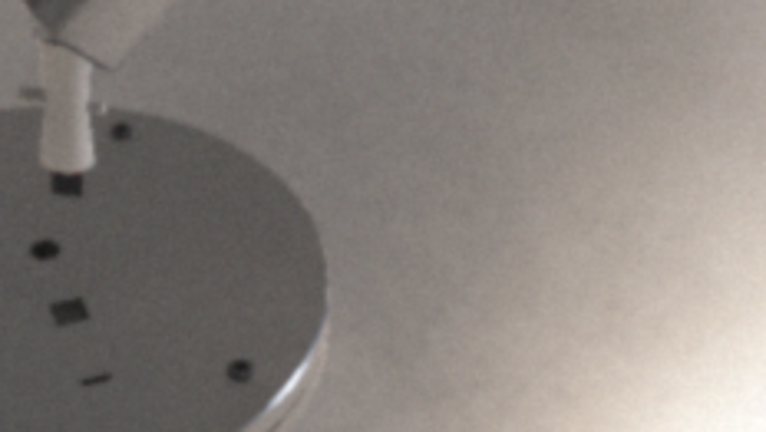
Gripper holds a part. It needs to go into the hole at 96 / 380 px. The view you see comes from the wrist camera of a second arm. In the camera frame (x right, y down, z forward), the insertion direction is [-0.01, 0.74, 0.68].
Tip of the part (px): [67, 194]
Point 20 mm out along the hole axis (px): [86, 279]
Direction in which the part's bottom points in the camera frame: [-0.07, 0.80, 0.60]
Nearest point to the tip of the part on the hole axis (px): [82, 234]
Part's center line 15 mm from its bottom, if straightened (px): [57, 105]
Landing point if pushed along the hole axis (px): [82, 339]
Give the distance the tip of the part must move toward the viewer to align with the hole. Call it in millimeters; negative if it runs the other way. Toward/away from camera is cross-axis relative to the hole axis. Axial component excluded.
8.8
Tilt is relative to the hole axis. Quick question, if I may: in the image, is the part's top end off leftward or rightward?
It is off 5° rightward.
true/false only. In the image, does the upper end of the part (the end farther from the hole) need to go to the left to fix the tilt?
true
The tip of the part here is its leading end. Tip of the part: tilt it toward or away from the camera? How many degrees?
Away, 5°
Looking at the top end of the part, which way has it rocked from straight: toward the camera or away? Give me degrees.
Away from the camera, 5°
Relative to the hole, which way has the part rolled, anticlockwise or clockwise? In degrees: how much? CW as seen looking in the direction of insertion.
Hard to tell from this view: probably between 36° clockwise and 0°. A closer look or another angle would help.
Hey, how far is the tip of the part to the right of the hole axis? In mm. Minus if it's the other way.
-1.5
